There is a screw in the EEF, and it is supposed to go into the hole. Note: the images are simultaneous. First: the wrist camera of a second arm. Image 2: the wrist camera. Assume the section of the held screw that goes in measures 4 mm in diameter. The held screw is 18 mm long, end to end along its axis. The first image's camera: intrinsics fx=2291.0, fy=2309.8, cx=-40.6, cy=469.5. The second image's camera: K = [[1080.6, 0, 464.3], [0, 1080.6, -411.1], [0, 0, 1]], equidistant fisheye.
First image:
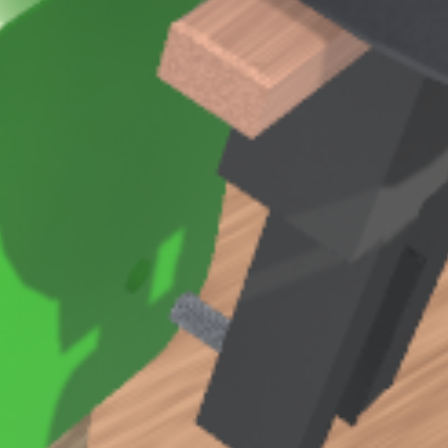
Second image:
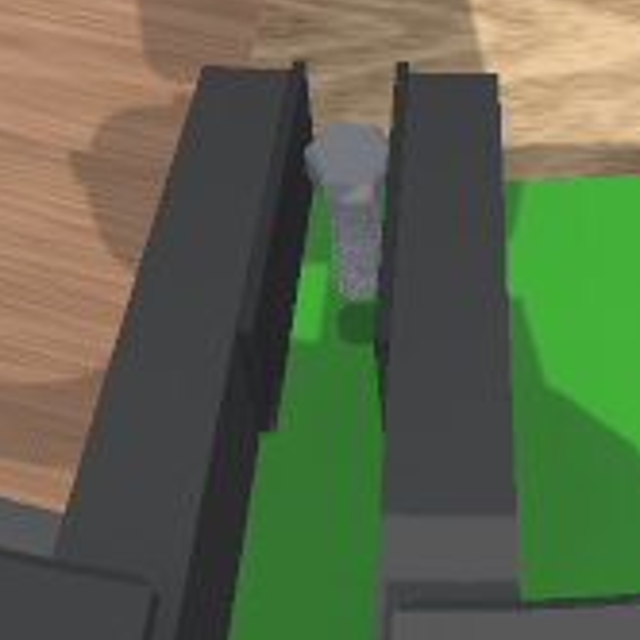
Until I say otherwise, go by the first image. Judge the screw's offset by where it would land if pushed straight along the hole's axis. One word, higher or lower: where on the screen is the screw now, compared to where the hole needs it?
lower
